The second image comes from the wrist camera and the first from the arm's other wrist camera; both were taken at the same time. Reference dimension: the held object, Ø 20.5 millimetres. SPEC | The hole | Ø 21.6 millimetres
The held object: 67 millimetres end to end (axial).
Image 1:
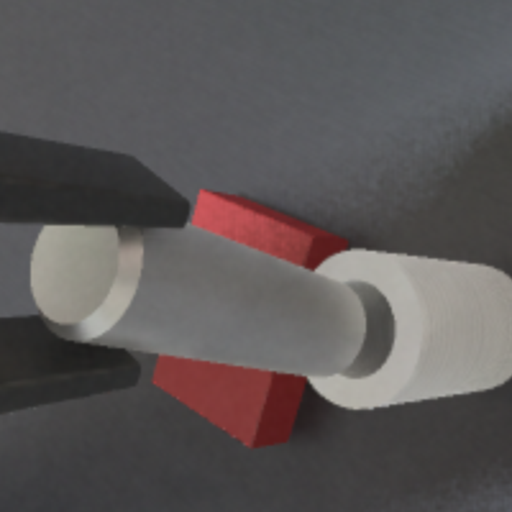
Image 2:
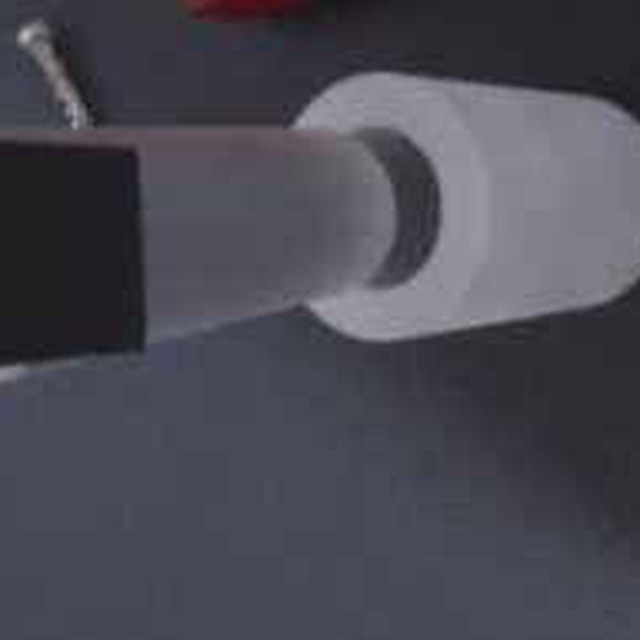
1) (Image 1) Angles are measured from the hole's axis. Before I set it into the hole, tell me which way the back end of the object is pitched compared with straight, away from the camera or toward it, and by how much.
Toward the camera by 8°

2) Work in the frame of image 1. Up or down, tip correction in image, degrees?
Up 8°

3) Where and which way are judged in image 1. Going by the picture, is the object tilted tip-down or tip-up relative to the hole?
tip-down

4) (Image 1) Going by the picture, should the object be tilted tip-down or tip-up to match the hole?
tip-up
